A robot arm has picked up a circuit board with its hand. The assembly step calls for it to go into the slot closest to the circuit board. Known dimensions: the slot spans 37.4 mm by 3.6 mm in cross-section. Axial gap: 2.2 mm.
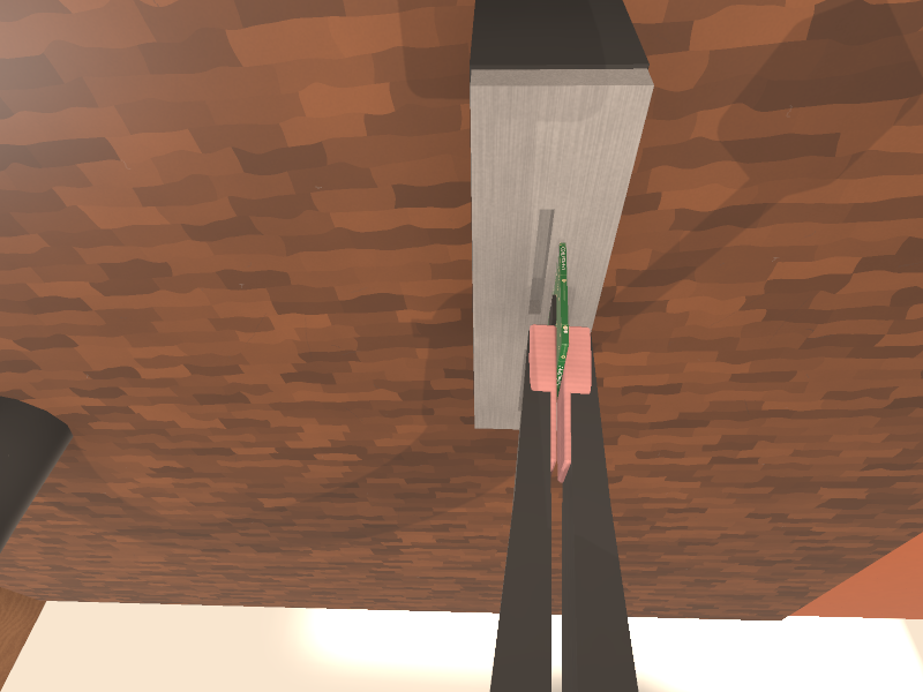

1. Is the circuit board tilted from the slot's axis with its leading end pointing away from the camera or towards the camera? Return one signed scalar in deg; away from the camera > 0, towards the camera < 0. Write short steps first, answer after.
If it were straight, the circuit board would be seen about 45° from end-on
It's seen about 47° from end-on
Its tail end leans 47 - 45 = 2° away from the camera, so its leading end points towards the camera
=> -2
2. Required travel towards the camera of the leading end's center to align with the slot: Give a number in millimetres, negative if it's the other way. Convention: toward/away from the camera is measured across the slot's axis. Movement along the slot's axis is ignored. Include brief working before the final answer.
Leading end at (555, 290), slot at (540, 267)
Gap along the axis ≈ 2.2 mm
Pushed straight in, it lands at (554, 284)
Its miss has a component of 19.2 px away from the camera
Scale that way ≈ 2.66 px/mm
Offset = 19.2 / 2.66 = 7.2 mm
=> 7.2
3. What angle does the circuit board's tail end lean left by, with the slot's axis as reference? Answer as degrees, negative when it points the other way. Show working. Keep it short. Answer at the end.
Leading end at (555, 290)
30 mm back along its center line: (556, 381)
If it were straight, that would be at (563, 378)
The difference has a component of 7.3 px left
At about 4.2 px/mm, that's 7.3 / 4.2 = 1.7 mm
Its tail end leans asin(1.7 / 30) = 3° that way, so its leading end points right
=> 3
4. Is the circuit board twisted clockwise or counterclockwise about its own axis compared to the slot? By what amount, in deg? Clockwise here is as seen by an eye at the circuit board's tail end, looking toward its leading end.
1 deg counterclockwise
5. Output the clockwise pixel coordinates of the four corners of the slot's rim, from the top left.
(539, 209), (554, 209), (540, 314), (528, 314)
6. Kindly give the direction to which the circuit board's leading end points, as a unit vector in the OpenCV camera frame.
[0.10, -0.80, 0.59]
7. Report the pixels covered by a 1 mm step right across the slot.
3.7
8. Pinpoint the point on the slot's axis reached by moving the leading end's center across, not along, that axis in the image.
(540, 272)
